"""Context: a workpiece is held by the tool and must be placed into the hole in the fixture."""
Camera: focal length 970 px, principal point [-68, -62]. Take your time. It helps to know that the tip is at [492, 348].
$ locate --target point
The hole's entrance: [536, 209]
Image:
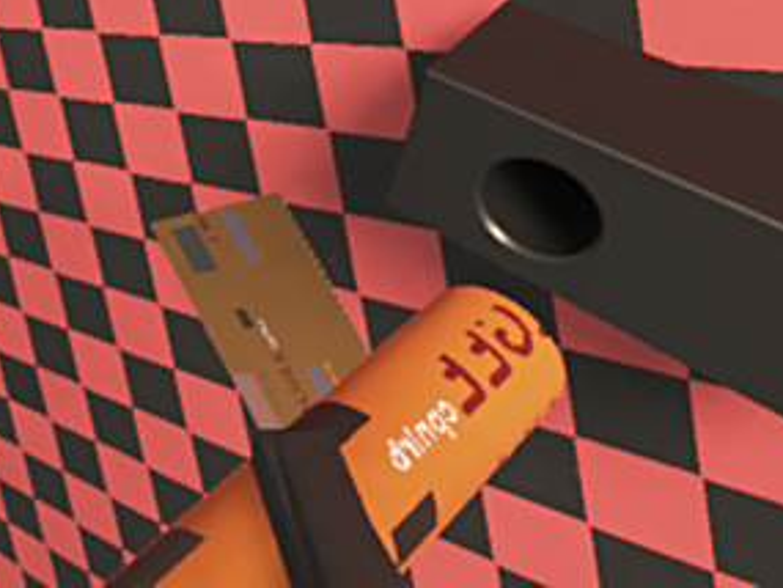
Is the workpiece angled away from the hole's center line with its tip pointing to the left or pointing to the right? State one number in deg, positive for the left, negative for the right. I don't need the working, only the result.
-6
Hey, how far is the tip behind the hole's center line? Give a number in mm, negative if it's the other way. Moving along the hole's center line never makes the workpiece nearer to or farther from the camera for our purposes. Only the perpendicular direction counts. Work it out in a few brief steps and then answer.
Tip at [492, 348], hole at [536, 209]
Gap along the axis ≈ 44.4 mm
Pushed straight in, it lands at [586, 211]
Its miss has a component of 25.1 px toward the viewer
Scale that way ≈ 4.58 px/mm
Offset = 25.1 / 4.58 = 5.5 mm
Answer: -5.5
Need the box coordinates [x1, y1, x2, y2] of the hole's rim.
[479, 160, 598, 259]
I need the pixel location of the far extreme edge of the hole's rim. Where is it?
[512, 244]
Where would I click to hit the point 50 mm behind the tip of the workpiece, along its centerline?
[290, 546]
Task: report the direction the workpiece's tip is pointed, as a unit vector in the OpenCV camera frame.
[0.81, -0.26, 0.53]
